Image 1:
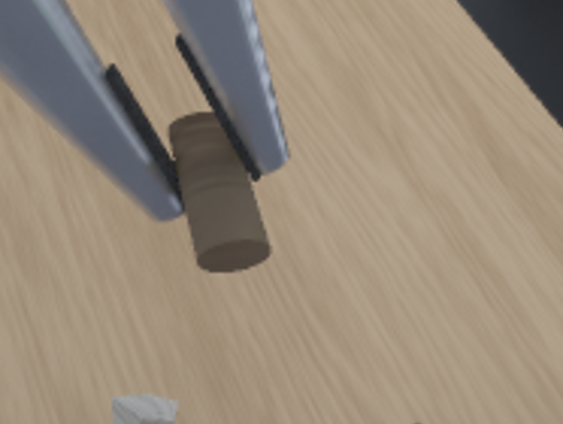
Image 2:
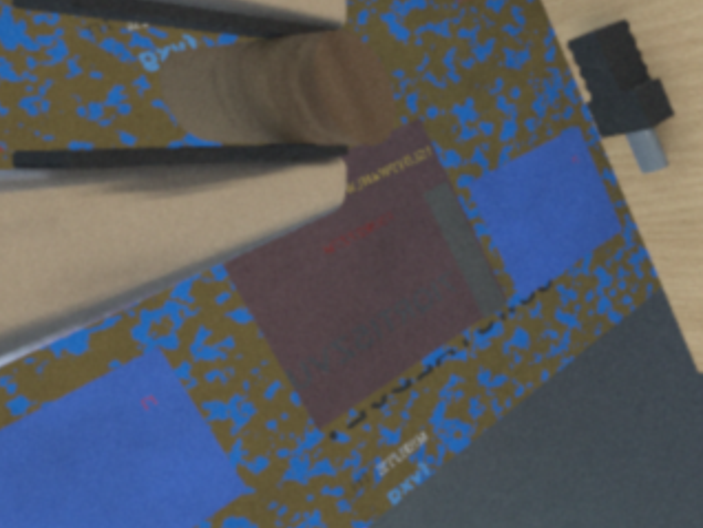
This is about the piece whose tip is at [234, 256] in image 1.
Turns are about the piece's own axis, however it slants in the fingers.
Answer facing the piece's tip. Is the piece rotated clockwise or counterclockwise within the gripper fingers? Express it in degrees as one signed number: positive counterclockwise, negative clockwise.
-23
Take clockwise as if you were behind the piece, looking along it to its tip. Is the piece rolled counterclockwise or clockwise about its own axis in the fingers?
Counterclockwise
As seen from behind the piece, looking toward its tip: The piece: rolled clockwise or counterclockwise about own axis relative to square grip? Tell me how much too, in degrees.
23 degrees counterclockwise
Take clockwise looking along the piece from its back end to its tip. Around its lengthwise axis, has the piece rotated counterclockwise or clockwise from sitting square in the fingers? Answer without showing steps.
Counterclockwise
